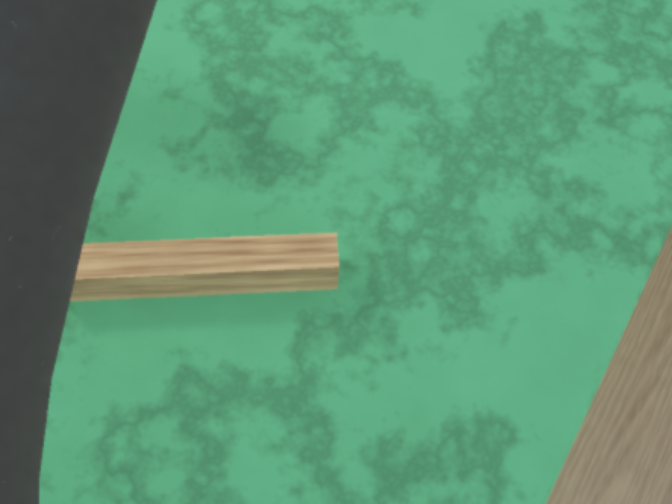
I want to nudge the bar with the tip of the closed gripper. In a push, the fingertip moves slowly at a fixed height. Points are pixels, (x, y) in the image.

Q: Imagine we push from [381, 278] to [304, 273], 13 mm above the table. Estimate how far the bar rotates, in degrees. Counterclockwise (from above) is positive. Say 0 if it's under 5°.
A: 0
